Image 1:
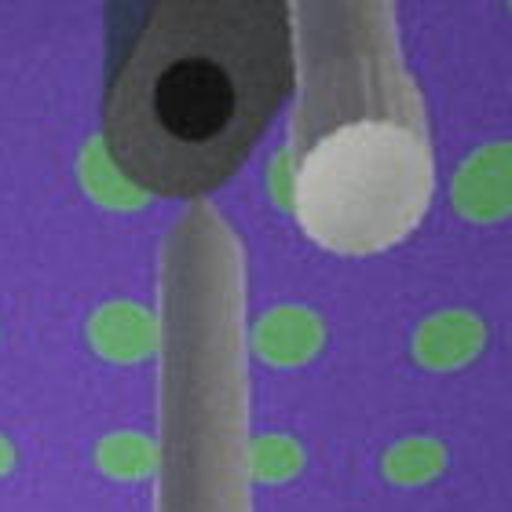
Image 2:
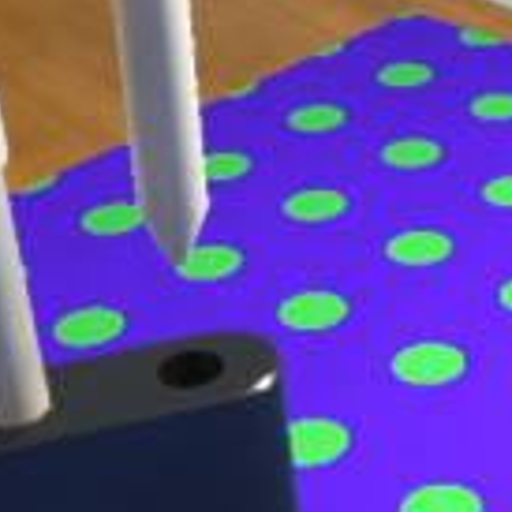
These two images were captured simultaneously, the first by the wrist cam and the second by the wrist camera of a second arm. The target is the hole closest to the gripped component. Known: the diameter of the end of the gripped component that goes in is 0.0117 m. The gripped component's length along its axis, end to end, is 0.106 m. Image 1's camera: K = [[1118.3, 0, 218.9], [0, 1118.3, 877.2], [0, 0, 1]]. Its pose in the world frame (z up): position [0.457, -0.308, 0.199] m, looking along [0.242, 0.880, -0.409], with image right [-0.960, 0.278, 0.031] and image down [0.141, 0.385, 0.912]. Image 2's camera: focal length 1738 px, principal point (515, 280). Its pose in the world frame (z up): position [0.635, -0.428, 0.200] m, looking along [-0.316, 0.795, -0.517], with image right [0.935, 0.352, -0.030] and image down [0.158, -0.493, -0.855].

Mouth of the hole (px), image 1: (194, 100)
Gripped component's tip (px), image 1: (200, 205)
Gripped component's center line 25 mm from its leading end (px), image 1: (202, 338)
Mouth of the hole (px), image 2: (190, 368)
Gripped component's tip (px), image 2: (178, 262)
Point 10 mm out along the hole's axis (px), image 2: (183, 322)
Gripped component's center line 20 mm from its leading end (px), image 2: (167, 158)
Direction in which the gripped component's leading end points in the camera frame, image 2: [-0.01, 0.87, 0.50]
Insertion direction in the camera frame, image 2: [0.03, 0.86, 0.52]
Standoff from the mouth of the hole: 21.6 mm
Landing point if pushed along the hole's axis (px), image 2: (193, 365)
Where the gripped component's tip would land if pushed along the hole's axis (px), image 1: (197, 108)
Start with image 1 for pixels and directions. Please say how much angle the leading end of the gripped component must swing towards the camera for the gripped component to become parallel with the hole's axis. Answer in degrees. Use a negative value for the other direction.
-2
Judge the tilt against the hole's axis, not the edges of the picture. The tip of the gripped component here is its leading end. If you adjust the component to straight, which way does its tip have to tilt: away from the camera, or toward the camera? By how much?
Away from the camera, 2 degrees
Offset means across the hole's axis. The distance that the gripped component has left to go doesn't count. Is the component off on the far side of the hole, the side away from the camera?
Yes
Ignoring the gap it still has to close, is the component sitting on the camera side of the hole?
No
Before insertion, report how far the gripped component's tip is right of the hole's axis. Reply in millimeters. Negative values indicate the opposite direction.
0.4
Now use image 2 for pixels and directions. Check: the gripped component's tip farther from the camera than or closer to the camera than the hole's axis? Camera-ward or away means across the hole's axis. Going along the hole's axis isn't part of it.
Farther
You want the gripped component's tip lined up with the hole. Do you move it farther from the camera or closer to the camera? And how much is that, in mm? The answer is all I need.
1.1 mm closer
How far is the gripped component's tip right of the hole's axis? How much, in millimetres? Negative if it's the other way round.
0.6
